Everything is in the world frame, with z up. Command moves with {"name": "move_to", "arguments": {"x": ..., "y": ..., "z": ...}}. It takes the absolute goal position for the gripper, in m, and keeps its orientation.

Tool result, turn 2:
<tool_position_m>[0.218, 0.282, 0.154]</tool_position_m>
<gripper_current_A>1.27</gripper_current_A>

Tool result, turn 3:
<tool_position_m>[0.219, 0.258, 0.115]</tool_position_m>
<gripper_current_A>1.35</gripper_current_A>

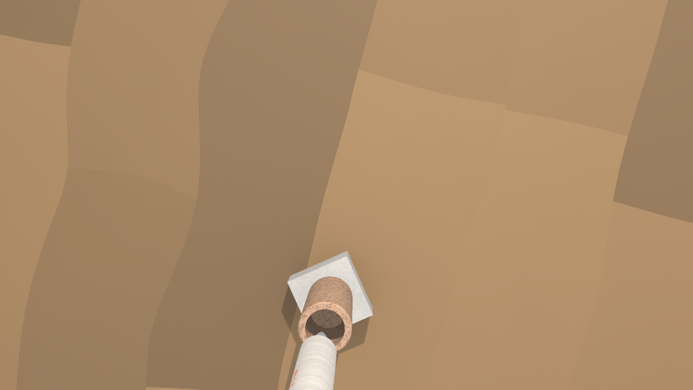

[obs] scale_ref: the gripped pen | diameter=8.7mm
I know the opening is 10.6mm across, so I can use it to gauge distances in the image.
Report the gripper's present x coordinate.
0.219 m
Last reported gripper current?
1.35 A
